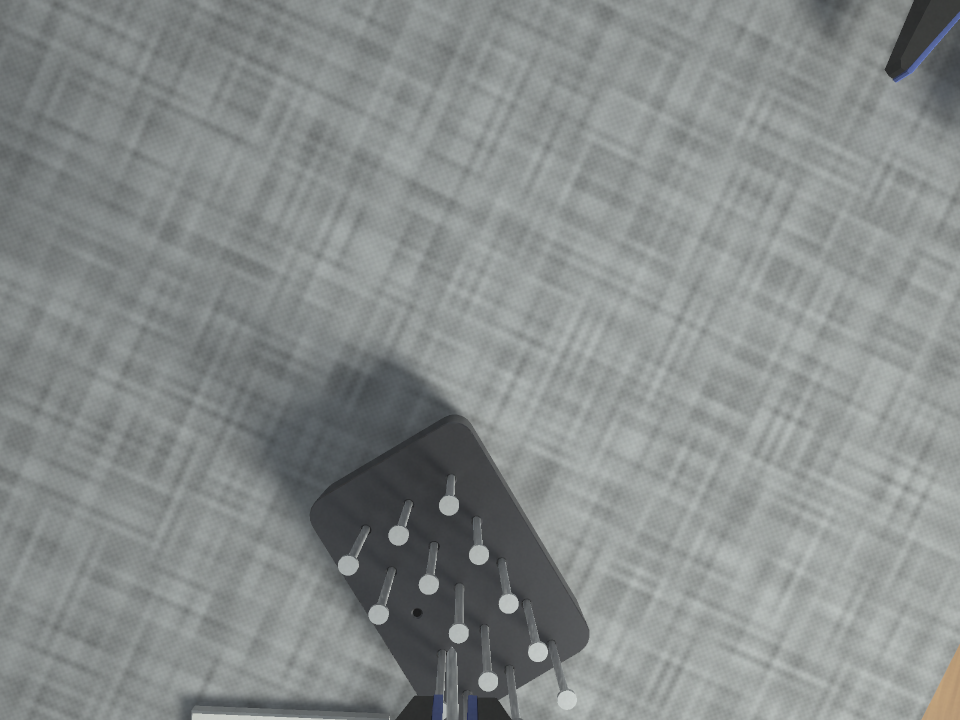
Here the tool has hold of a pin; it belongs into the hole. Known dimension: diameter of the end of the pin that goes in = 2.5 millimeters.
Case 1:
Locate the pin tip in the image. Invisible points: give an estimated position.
[451, 647]

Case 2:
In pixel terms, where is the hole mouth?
[416, 613]

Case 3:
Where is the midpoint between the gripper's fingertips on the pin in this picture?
[454, 714]

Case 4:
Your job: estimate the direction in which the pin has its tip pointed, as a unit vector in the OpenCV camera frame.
[-0.05, -0.01, 1.00]

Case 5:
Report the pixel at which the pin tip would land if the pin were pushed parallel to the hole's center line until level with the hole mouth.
[454, 576]

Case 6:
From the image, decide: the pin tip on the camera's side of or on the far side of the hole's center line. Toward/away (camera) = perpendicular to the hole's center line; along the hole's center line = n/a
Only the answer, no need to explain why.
camera's side

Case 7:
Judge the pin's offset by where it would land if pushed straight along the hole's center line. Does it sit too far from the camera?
No.

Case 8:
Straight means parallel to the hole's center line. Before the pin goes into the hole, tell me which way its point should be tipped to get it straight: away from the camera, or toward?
Toward

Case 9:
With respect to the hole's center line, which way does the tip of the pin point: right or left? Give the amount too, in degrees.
1 degree left

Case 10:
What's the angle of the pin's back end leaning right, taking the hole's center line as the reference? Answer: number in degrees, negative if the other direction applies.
1
